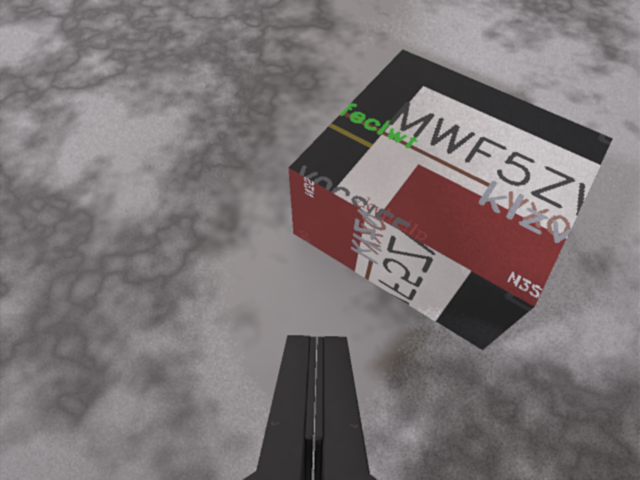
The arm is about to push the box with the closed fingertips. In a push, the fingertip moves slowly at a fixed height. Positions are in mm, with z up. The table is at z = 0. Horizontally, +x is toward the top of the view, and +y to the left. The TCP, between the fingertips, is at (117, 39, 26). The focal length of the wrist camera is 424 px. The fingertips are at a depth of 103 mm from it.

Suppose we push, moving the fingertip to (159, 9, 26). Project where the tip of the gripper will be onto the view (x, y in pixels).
(418, 215)

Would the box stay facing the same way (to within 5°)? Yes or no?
Yes
